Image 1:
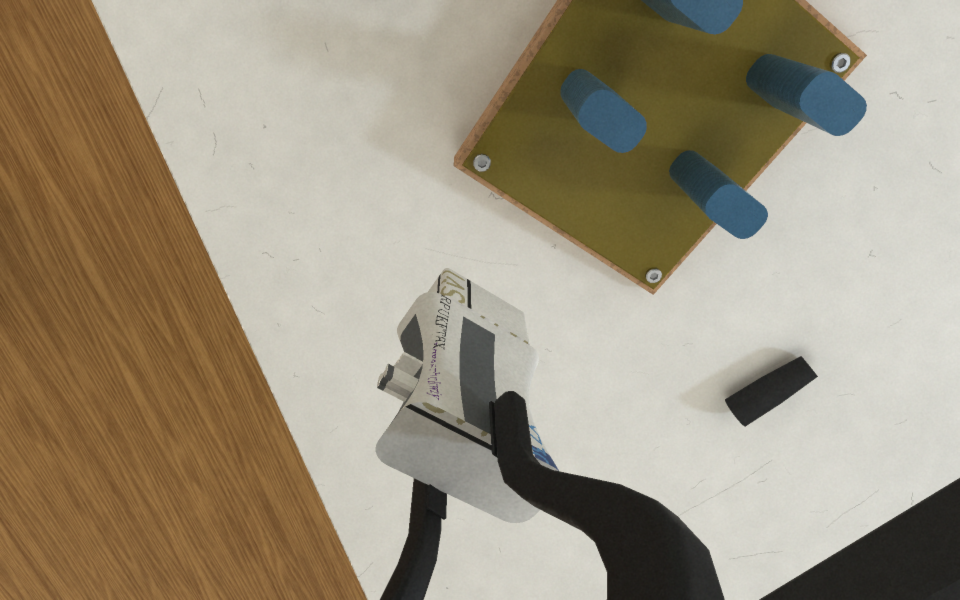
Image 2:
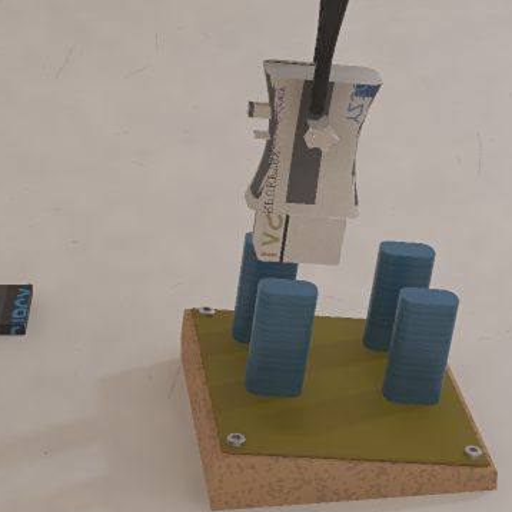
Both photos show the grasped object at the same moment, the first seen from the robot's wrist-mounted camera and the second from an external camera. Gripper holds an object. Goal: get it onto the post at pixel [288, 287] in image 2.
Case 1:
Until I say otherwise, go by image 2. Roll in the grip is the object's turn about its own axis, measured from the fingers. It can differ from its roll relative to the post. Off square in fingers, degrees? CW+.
-9.2°
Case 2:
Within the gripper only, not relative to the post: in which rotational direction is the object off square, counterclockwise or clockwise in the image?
Counterclockwise
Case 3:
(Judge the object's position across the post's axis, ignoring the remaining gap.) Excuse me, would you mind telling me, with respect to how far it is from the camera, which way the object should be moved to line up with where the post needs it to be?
Farther from the camera
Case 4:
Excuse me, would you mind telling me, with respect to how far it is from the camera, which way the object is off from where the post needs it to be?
Too near the camera
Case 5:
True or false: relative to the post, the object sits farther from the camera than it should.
False
